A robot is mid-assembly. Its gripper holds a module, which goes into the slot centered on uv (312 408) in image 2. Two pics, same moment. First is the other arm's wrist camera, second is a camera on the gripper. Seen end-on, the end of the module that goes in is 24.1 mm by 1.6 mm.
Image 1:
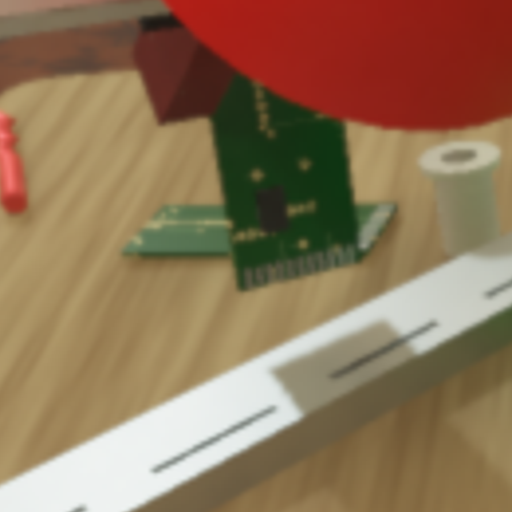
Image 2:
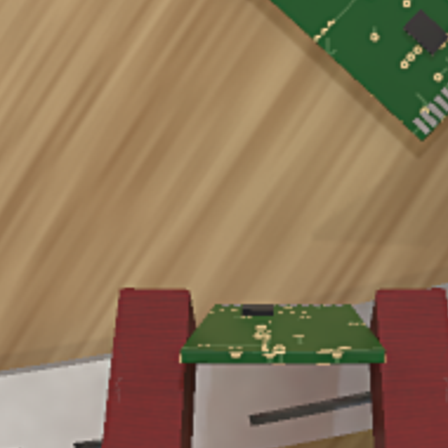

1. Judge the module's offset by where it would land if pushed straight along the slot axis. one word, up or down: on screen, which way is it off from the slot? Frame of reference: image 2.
up
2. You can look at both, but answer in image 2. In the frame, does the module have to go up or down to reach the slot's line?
It has to go down in the frame.
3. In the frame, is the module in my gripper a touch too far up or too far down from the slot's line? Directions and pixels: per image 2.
up
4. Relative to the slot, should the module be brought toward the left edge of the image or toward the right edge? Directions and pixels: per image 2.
It should be brought toward the right edge.
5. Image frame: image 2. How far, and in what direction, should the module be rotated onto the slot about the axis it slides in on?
13 degrees counterclockwise
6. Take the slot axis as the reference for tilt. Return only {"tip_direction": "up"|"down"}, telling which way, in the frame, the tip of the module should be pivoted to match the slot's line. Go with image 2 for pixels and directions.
{"tip_direction": "up"}
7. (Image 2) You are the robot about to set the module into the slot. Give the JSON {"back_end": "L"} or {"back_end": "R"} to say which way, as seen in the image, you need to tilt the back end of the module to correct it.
{"back_end": "L"}
